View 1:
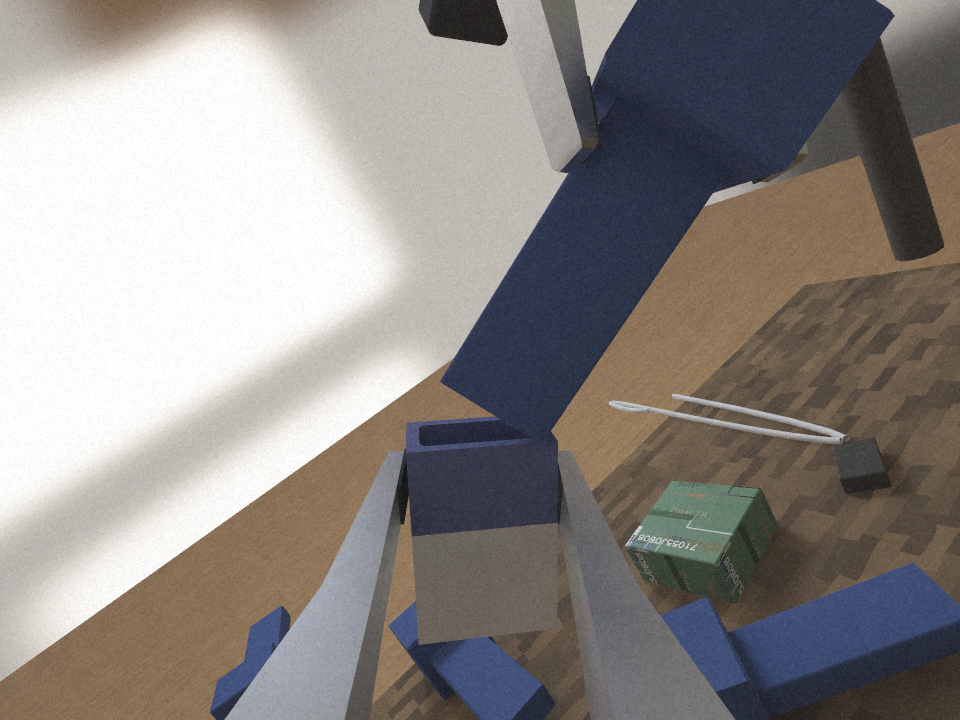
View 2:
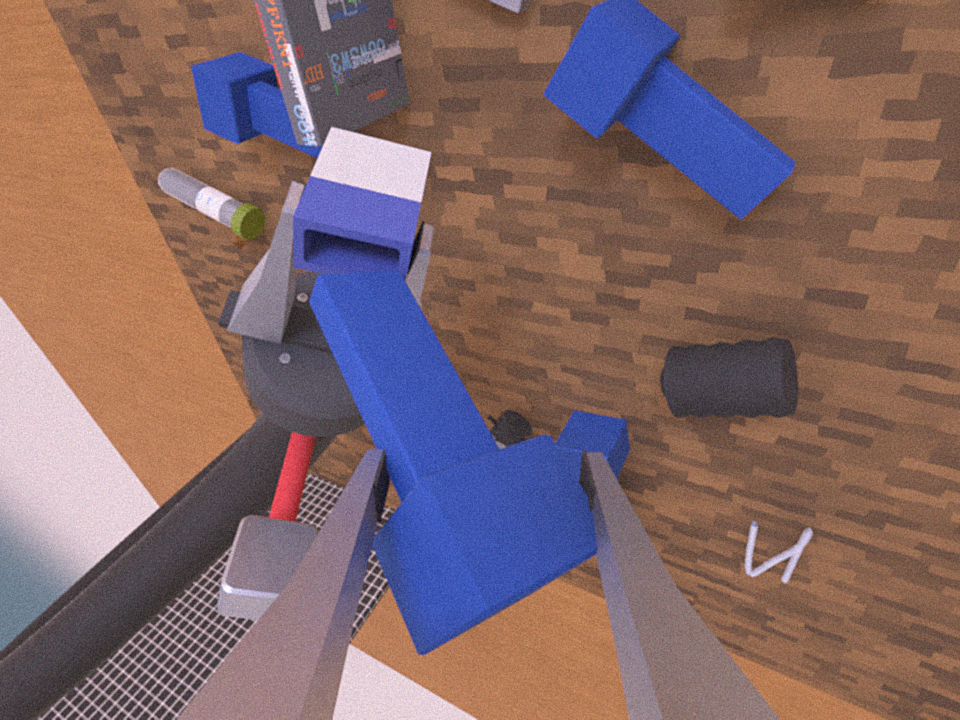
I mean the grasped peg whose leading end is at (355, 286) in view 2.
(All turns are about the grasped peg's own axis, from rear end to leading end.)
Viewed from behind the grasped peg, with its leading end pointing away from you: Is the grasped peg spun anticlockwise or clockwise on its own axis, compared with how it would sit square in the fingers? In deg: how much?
Clockwise, 29°
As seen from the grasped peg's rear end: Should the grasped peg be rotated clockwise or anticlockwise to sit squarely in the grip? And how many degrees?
Anticlockwise, 29°
